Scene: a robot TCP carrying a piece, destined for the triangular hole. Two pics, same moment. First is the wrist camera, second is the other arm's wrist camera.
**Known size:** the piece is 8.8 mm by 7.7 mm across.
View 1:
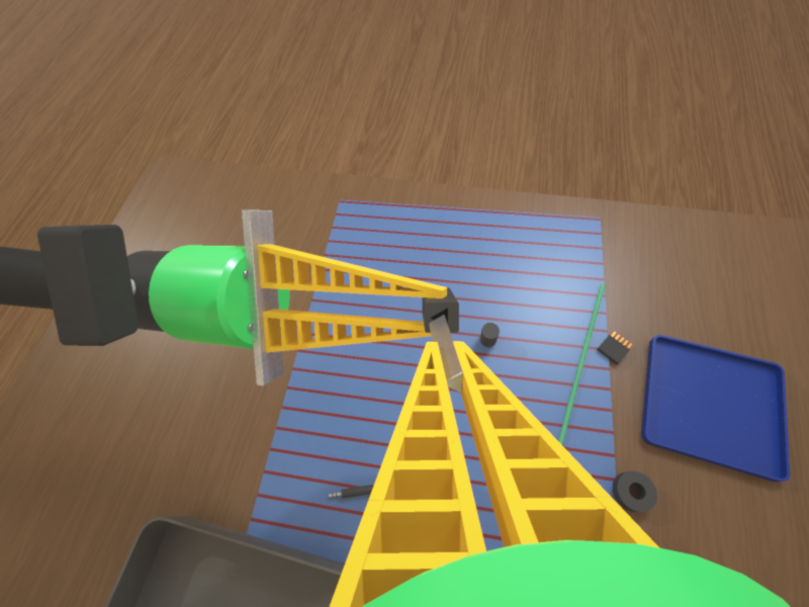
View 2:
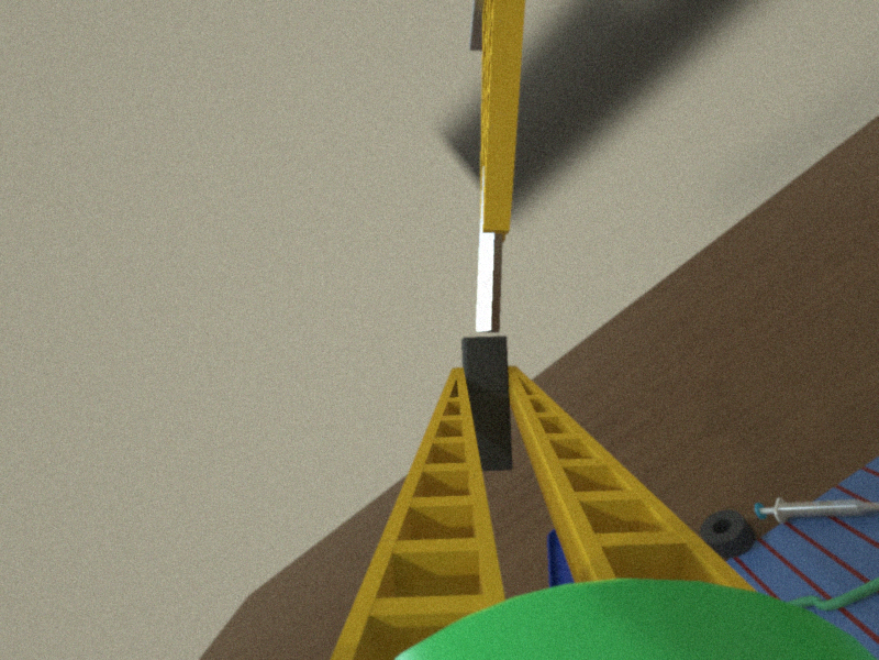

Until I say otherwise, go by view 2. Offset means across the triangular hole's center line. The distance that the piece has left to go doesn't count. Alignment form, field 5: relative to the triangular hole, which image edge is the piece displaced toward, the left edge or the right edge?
Right edge
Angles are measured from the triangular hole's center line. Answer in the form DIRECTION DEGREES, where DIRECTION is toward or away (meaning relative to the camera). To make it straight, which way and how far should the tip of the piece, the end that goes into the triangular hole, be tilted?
away 2
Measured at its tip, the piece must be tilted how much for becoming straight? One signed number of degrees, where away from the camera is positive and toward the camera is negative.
+2°
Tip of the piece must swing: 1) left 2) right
2
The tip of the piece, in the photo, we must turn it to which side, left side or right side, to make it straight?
right
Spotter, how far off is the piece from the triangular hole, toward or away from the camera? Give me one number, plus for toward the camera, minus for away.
+1.4 mm
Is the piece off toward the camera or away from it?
toward
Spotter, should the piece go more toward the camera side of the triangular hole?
No
